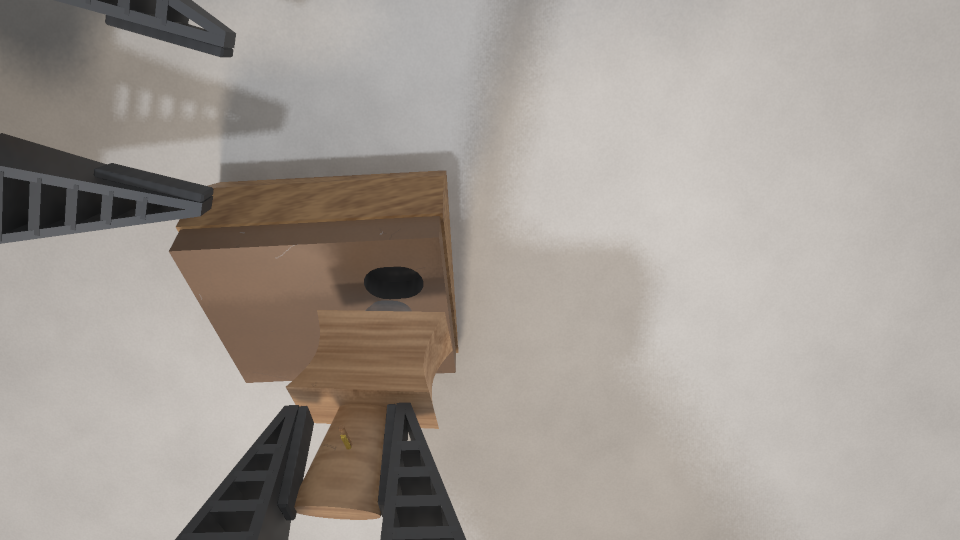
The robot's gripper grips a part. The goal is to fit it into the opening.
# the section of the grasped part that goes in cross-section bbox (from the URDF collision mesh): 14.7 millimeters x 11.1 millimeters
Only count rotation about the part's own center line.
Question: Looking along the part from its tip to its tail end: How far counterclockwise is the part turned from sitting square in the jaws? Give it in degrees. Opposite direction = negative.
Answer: -5.6

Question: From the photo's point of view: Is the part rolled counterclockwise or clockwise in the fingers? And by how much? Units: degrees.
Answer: 5.6° counterclockwise

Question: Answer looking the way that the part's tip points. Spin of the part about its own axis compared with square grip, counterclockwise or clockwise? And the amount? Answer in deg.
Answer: 5.6° counterclockwise

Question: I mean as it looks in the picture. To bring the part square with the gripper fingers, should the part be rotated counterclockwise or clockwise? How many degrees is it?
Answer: 5.6° clockwise
